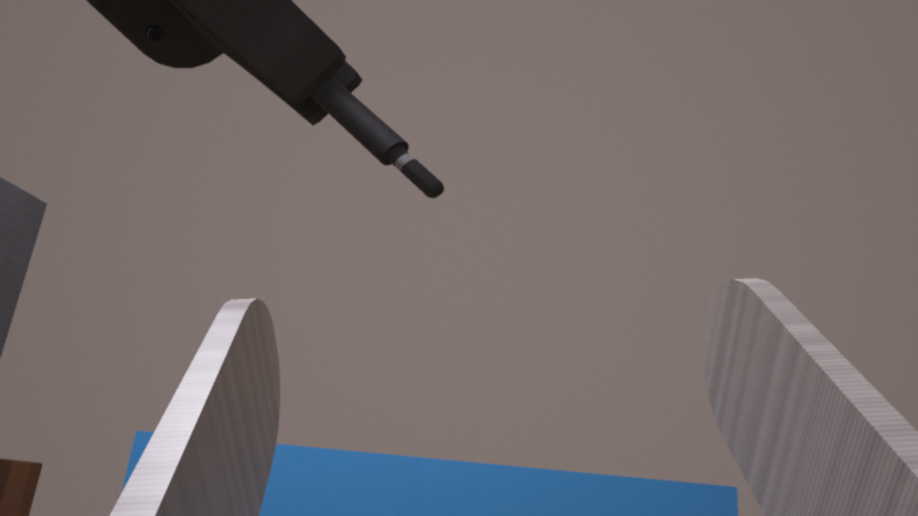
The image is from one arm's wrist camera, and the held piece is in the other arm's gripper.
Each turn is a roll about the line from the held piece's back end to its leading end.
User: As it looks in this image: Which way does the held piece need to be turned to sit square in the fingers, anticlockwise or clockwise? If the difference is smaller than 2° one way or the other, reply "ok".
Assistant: Anticlockwise
